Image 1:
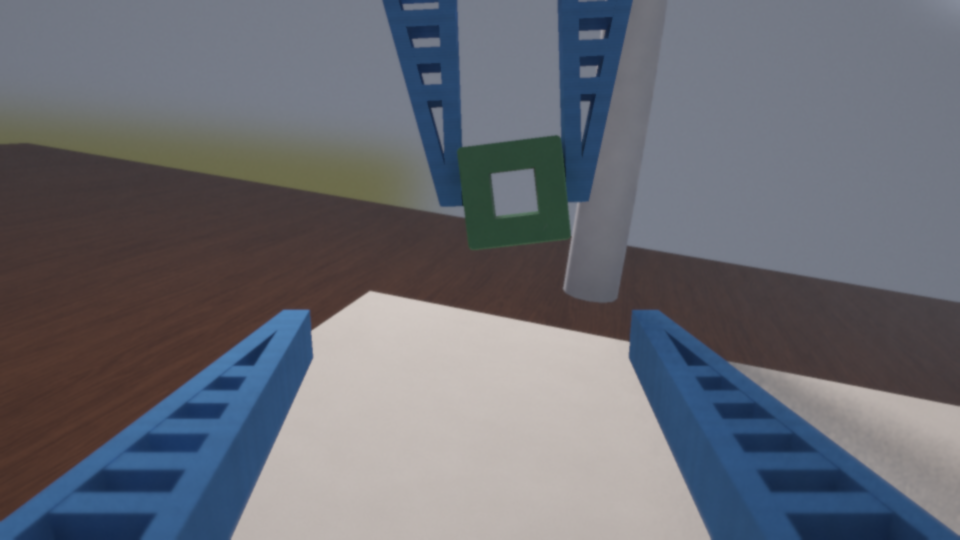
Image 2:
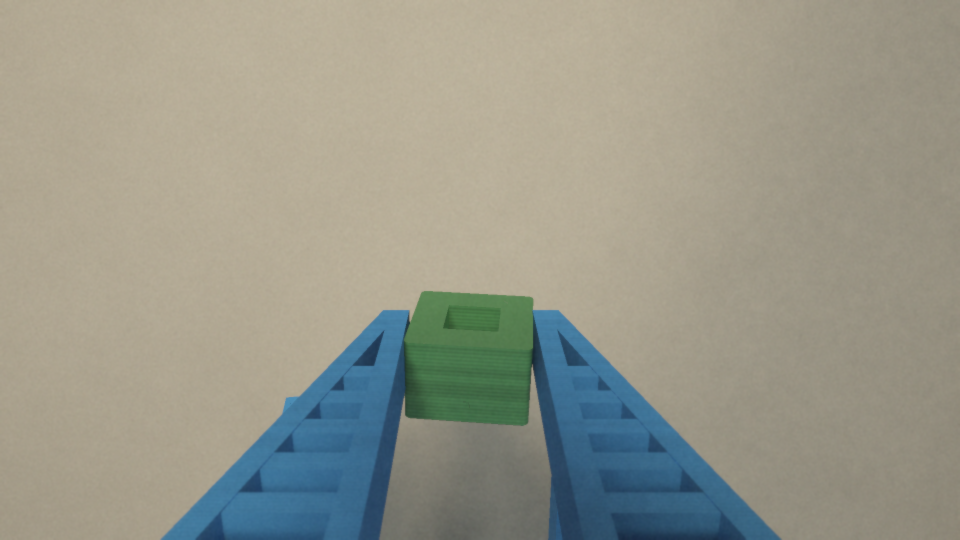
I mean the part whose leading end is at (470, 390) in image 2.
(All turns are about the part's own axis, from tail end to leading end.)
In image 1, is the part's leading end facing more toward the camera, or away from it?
toward
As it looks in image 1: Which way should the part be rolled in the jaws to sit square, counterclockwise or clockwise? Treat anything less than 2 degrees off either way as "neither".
clockwise
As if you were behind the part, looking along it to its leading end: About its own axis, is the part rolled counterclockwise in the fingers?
no
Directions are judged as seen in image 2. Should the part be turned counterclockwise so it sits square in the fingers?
yes
